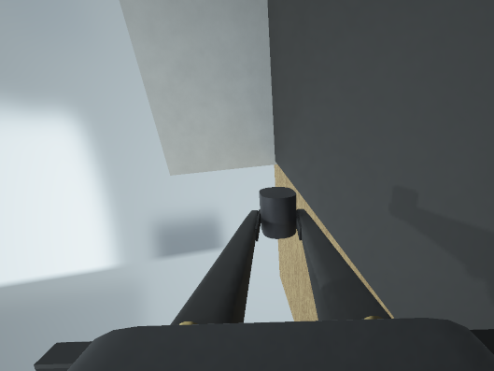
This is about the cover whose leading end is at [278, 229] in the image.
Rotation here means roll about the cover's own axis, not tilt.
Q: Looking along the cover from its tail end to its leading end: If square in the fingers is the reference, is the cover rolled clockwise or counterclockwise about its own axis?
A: counterclockwise
